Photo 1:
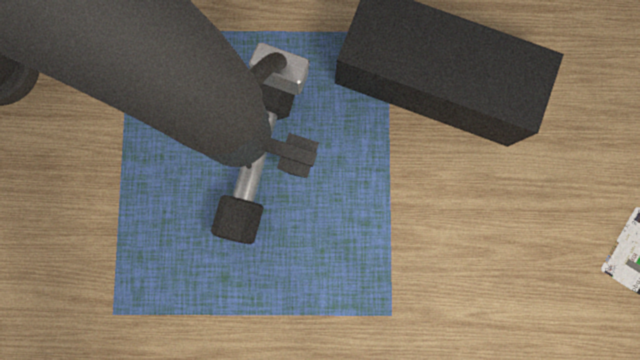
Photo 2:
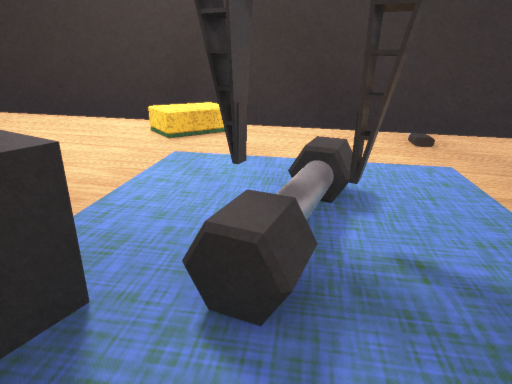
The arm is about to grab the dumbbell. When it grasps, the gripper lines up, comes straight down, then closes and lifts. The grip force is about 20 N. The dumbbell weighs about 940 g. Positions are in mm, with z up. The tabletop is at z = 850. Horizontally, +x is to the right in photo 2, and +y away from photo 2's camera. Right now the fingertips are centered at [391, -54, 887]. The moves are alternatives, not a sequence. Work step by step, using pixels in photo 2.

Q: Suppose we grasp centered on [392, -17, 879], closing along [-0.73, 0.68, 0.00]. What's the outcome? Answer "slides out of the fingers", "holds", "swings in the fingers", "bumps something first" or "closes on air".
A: Open fingertips: [253, 157] and [332, 178]
Their height above the table: 29 mm
Way in: clear.
The fingers overlap it by 5 mm from their tips.
They meet a corner or a slope.
That's too steep for friction to hold.
Answer: slides out of the fingers

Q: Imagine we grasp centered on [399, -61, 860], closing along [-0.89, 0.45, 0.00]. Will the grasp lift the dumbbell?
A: Open fingertips: [254, 204] and [362, 227]
Their height above the table: 10 mm
Way in: clear.
The fingers overlap it by 23 mm from their tips.
Width at the pads: 24 mm
Once gripped, the pads press on it head-on.
Weight: about 940 g
Center of mass: [299, 197], 1 mm horizontally from the middle of where it's gripped
The pads can hold that.
Answer: Yes.

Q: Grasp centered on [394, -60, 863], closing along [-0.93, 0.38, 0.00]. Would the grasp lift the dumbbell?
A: Open fingertips: [245, 201] and [355, 220]
Their height above the table: 13 mm
Way in: clear.
The fingers overlap it by 21 mm from their tips.
Width at the pads: 23 mm
Once gripped, the pads press on it head-on.
Weight: about 940 g
Center of mass: [299, 197], 0 mm horizontally from the middle of where it's gripped
The pads can hold that.
Answer: Yes.
